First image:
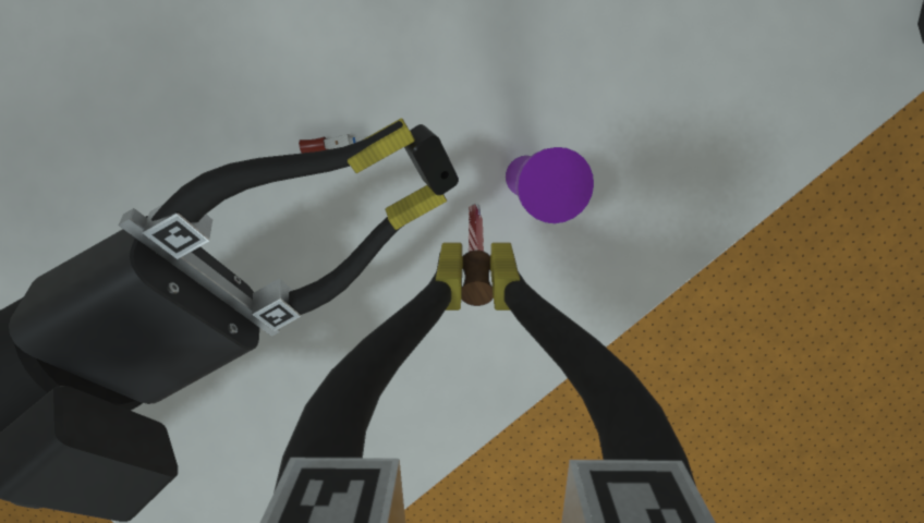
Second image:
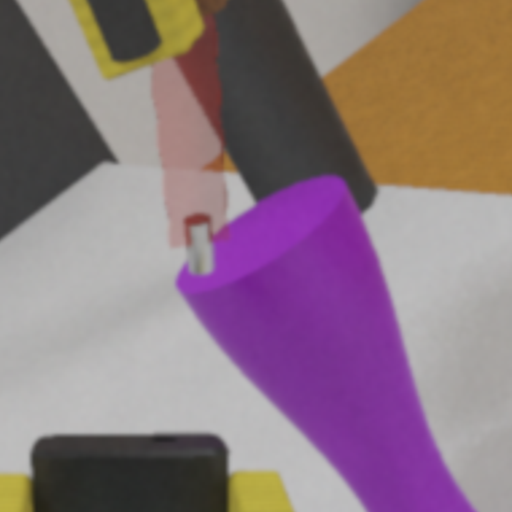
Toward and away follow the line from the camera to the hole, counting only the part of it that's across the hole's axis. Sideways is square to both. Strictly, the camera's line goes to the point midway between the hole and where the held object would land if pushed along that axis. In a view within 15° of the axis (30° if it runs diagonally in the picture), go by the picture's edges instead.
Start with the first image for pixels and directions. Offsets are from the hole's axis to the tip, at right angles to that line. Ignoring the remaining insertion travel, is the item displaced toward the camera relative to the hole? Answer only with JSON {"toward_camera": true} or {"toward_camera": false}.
{"toward_camera": false}

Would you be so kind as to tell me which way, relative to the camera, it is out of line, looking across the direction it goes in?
Away from the camera

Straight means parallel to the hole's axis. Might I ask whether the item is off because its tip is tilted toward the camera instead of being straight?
No

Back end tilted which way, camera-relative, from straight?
Toward the camera.

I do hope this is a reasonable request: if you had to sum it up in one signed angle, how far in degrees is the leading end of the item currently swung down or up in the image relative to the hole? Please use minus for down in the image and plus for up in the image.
+23°

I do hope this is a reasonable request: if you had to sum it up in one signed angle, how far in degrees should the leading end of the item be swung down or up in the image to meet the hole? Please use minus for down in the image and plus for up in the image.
-23°

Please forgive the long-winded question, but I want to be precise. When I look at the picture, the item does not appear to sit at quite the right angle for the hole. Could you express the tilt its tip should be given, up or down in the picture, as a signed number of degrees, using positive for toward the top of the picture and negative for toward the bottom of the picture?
-23°
